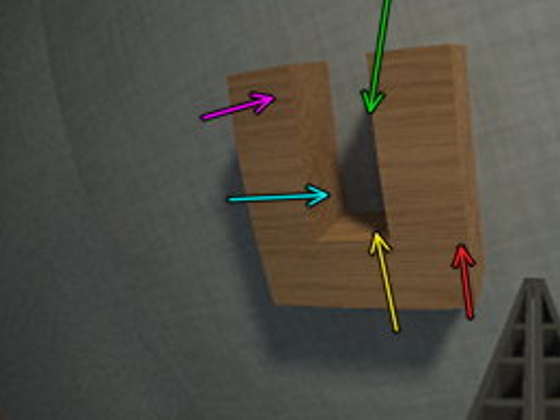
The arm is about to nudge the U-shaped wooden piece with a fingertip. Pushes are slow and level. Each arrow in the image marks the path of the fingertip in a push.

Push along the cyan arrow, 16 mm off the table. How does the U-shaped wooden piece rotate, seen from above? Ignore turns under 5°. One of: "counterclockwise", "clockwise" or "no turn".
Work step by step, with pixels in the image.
The push goes from [229, 199] to [326, 195].
In the image, it goes mostly right.
The center of mass is at [361, 191].
The push's line passes through the center of mass.
Pushing right, through the center of mass, slides it with almost no turn.
Answer: no turn
